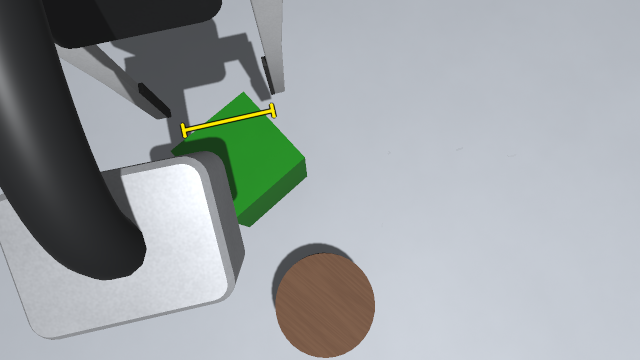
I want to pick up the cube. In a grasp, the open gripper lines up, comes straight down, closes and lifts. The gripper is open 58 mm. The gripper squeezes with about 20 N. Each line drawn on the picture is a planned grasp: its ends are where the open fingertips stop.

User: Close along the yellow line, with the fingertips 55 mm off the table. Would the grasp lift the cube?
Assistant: No.
